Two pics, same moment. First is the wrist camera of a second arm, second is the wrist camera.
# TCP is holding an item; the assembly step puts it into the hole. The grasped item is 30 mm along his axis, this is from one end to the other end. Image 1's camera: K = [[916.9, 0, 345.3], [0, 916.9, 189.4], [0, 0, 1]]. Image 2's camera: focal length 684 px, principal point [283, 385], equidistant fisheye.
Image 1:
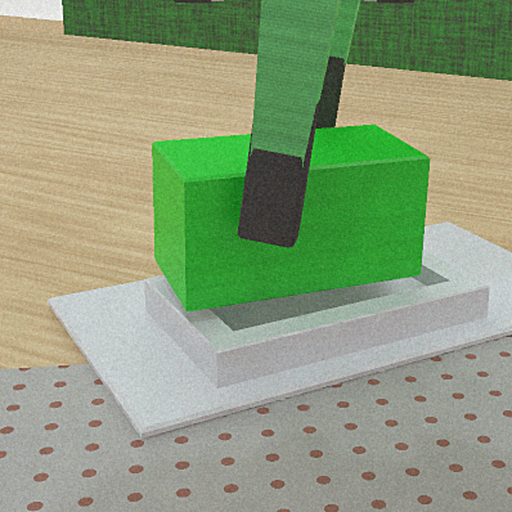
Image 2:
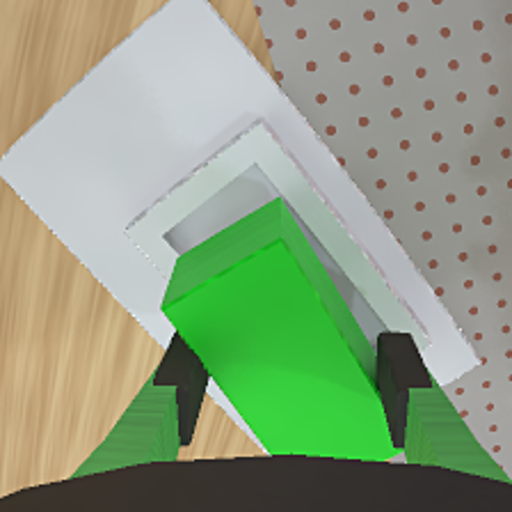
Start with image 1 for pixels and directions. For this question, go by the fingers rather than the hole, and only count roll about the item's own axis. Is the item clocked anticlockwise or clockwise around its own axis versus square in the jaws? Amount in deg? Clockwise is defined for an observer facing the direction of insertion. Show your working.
Across its leading end, its midline runs from [172, 286] to [391, 254]
Square in the fingers, that would run from [173, 259] to [404, 280]
So it's rolled about 31° anticlockwise
Answer: 31° anticlockwise
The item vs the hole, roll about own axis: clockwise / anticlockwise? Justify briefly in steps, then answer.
Across its leading end, its midline runs from [172, 286] to [391, 254]
Matched to the hole, that would run from [177, 292] to [384, 249]
So it's rolled about 7° clockwise
Answer: Clockwise
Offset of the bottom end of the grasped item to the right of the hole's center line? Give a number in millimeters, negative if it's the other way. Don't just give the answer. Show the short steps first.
Leading end at [287, 269], hole at [317, 281]
Gap along the axis ≈ 3.3 mm
Pushed straight in, it lands at [287, 282]
Its miss has a component of 30.4 px to the left
Scale that way ≈ 4.22 px/mm
Offset = 30.4 / 4.22 = 7.2 mm
Answer: -7.2
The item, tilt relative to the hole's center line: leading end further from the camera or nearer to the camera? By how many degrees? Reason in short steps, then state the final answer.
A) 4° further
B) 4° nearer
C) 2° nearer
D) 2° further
If it were straight, the item would be seen about 67° from end-on
It's seen about 65° from end-on
Its tail end leans 67 - 65 = 2° nearer to the camera, so its leading end points further from the camera
Answer: D
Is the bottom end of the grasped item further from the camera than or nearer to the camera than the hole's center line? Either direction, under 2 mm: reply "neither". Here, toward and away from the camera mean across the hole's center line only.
neither
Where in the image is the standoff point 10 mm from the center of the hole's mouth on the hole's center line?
[318, 242]
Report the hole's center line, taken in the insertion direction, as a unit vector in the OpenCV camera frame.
[-0.03, 0.95, 0.30]
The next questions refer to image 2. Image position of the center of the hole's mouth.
[283, 288]
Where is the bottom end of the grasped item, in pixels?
[290, 320]
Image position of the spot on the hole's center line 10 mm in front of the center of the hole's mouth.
[282, 306]
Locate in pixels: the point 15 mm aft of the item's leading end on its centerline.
[292, 349]
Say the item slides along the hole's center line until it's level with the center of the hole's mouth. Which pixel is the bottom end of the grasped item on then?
[290, 314]
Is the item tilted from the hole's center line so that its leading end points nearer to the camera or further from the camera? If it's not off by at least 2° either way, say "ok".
ok
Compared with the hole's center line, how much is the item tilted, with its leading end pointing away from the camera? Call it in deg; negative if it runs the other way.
1
